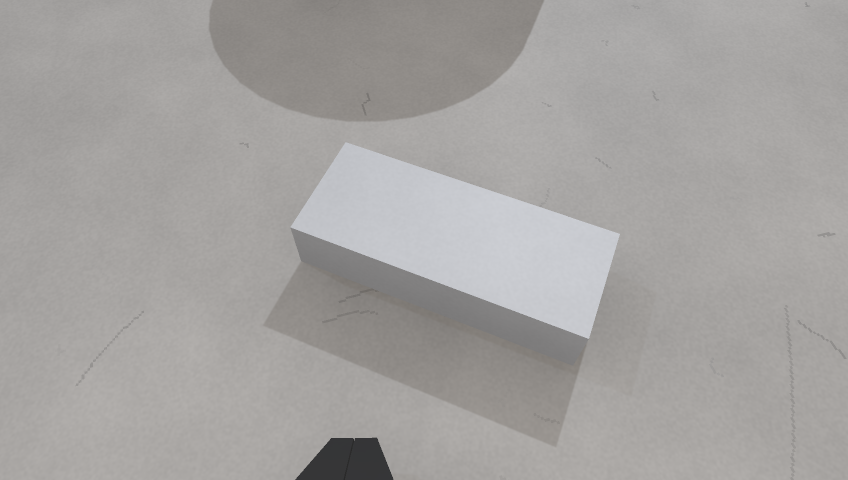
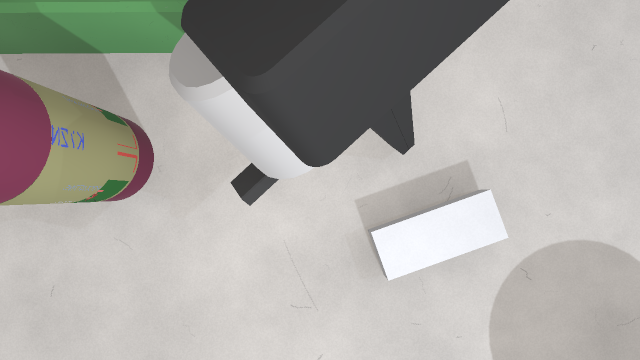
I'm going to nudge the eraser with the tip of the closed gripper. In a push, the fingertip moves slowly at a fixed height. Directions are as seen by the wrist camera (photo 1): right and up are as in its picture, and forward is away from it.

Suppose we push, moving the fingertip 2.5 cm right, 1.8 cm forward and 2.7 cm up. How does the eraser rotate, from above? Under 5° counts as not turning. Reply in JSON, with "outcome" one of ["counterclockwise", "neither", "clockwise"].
{"outcome": "counterclockwise"}
